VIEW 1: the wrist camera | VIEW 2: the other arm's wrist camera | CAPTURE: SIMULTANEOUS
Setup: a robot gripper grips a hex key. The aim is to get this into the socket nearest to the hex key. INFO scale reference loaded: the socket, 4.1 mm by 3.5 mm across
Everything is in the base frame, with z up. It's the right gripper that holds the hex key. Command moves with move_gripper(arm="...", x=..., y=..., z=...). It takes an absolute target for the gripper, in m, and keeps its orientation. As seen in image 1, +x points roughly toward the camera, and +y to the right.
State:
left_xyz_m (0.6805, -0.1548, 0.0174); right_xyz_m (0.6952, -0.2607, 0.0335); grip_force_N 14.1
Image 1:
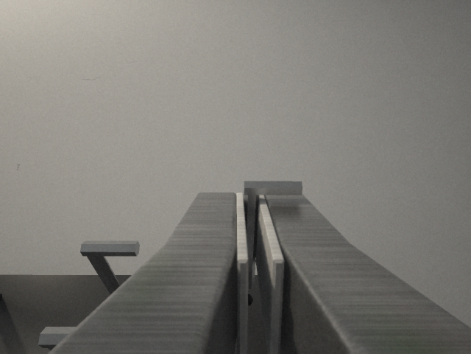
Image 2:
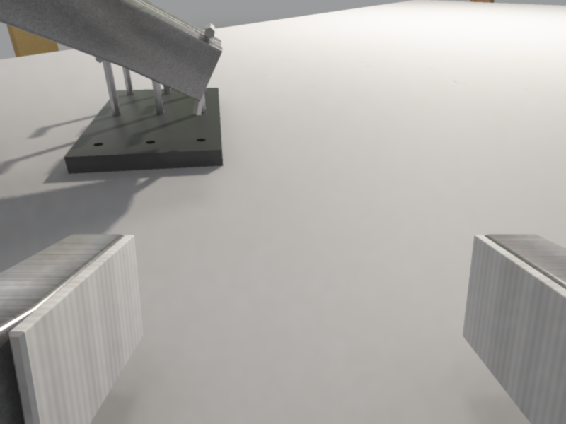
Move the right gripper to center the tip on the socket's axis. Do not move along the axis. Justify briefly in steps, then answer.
Now at (0.6952, -0.2607, 0.0335)
Move by (-0.0007, 0.0001, 0.0000)
x: 0.6952 - 0.0007 = 0.6945
y: -0.2607 + 0.0001 = -0.2606
z: 0.0335 + 0.0000 = 0.0335
Answer: move_gripper(arm="right", x=0.6945, y=-0.2606, z=0.0335)
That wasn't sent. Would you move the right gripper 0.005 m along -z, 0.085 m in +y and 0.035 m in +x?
move_gripper(arm="right", x=0.7302, y=-0.1757, z=0.0285)
